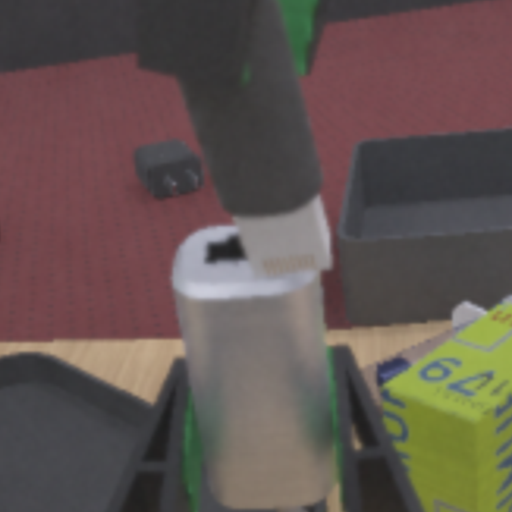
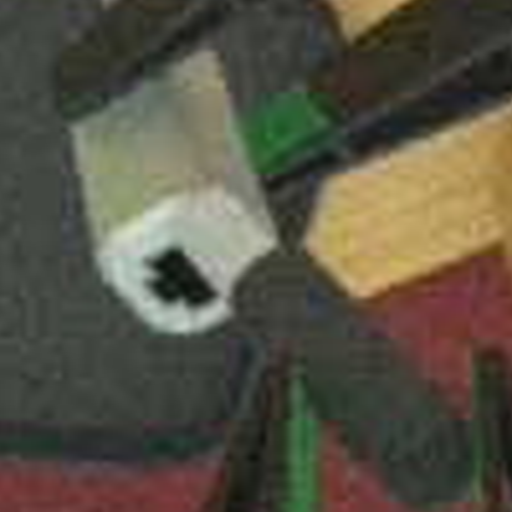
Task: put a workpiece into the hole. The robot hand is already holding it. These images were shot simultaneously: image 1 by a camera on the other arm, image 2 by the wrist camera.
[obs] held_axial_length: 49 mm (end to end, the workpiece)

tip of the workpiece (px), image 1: (293,258)
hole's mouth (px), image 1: (242,250)
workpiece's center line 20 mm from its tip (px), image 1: (263,162)
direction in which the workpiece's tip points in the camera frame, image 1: [0.20, 0.81, 0.55]
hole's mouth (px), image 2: (191,275)
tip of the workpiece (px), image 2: (215,223)
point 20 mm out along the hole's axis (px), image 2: (222,382)
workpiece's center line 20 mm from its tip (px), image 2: (297,315)
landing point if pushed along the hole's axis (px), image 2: (211,210)
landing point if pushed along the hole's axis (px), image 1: (294,272)

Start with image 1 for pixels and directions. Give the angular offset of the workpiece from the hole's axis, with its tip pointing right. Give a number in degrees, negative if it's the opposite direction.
8

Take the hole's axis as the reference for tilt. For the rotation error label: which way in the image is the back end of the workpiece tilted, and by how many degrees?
Left, 8°

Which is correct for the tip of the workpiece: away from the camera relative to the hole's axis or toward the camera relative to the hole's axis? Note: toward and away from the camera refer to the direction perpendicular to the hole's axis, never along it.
toward

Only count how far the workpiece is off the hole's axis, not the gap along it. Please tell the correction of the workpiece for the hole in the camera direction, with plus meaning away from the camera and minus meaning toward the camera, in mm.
+8.6 mm

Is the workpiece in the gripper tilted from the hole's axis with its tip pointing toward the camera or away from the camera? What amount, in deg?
16° away

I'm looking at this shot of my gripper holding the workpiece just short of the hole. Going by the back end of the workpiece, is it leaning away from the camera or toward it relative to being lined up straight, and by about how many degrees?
Toward the camera, 16°

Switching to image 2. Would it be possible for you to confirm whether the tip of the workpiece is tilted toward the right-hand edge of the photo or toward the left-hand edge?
It is tilted toward the left-hand edge.

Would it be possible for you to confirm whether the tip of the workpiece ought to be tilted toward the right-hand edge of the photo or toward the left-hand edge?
It ought to be tilted toward the right-hand edge.
